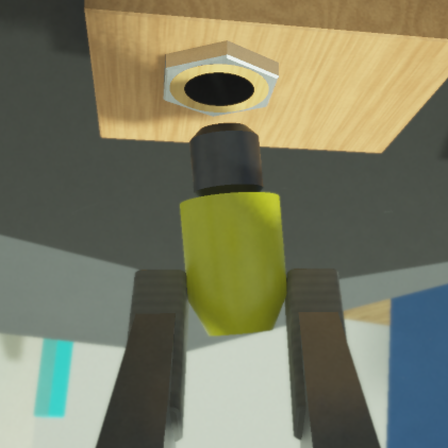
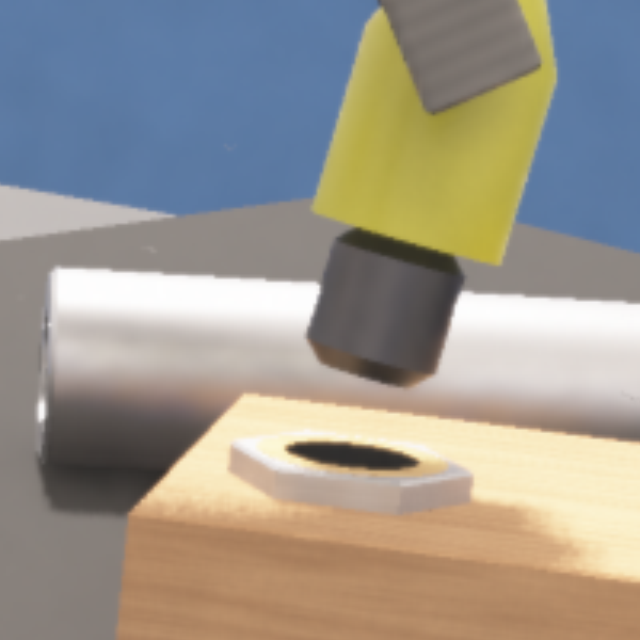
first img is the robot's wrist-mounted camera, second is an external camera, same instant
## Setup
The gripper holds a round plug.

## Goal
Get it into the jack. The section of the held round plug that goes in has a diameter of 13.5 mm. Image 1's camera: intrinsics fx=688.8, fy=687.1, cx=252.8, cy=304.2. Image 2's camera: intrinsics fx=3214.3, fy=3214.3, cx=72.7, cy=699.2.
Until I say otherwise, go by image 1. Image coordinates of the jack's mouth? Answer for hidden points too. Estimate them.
(219, 89)
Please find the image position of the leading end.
(223, 129)
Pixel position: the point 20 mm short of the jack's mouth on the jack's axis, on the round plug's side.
(219, 187)
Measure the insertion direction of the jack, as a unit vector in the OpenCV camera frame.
[-0.01, -0.98, 0.18]
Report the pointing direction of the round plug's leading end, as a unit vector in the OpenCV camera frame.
[-0.09, -1.00, 0.00]
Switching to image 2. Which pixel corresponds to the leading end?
(364, 374)
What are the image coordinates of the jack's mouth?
(351, 455)
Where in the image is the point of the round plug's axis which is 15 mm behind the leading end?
(408, 228)
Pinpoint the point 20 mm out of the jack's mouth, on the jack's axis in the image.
(375, 255)
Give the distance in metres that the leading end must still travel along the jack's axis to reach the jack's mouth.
0.0081 m
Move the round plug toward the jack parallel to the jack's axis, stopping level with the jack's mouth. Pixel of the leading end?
(355, 454)
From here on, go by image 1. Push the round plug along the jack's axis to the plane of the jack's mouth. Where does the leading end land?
(223, 90)
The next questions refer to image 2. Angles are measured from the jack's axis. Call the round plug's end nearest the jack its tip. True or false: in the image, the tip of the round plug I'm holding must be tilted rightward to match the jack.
True
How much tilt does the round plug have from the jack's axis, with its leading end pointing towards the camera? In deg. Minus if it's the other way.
5
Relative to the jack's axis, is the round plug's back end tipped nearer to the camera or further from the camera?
Further
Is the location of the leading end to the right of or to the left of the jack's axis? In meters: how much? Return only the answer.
0.0003 m right
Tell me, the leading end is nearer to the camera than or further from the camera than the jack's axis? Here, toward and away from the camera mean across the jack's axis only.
Further
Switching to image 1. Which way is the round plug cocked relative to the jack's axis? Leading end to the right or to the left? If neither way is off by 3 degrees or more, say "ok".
Left
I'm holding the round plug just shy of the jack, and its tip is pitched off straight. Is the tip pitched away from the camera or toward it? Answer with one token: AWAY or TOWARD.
TOWARD
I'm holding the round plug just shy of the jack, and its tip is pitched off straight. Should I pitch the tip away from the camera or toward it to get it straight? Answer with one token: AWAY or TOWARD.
AWAY
